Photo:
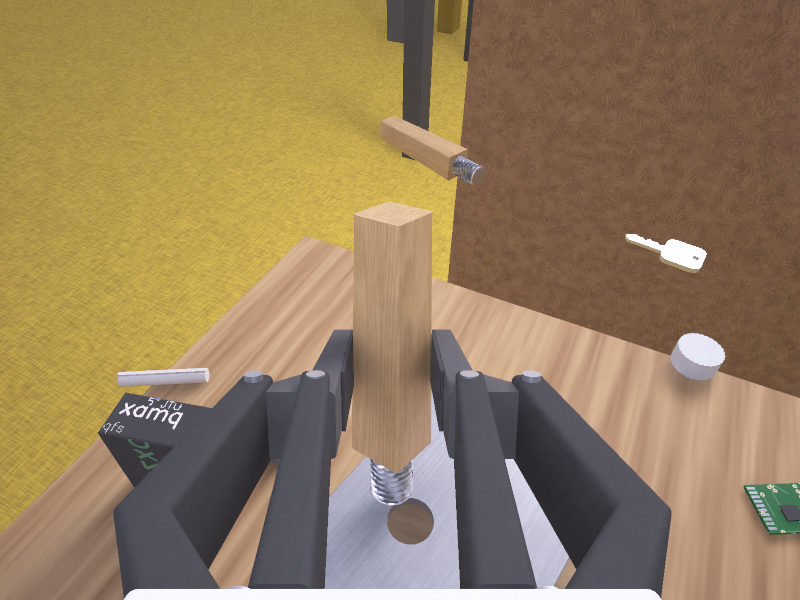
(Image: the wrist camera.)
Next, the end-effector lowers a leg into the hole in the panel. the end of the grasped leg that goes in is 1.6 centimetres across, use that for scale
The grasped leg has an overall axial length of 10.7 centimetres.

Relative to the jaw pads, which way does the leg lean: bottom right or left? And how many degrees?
0°
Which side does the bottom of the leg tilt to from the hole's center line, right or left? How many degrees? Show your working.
Bottom at [391, 490]
50 mm back along its center line: [392, 378]
If it were straight, that would be at [391, 412]
The difference has a component of 0.6 px left
At about 3.1 px/mm, that's 0.6 / 3.1 = 0.2 mm
Its top leans asin(0.2 / 50) = 0° that way
Answer: 0°
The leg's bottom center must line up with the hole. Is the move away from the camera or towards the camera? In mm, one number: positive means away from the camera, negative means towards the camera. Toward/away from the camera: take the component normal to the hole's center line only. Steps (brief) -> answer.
Bottom at [391, 490], hole at [410, 520]
Gap along the axis ≈ 7.7 mm
Pushed straight in, it lands at [391, 499]
Its miss has a component of 20.3 px away from the camera
Scale that way ≈ 2.58 px/mm
Offset = 20.3 / 2.58 = 7.9 mm
Answer: -7.9
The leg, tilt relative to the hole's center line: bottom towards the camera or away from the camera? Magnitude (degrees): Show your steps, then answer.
Bottom at [391, 490]
50 mm back along its center line: [392, 378]
If it were straight, that would be at [391, 412]
The difference has a component of 38.2 px away from the camera
At about 2.55 px/mm, that's 38.2 / 2.55 = 15.0 mm
Its top leans asin(15.0 / 50) = 17° that way, so its bottom points towards the camera
Answer: 17° towards
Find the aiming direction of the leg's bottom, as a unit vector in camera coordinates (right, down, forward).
[-0.01, 0.90, 0.44]
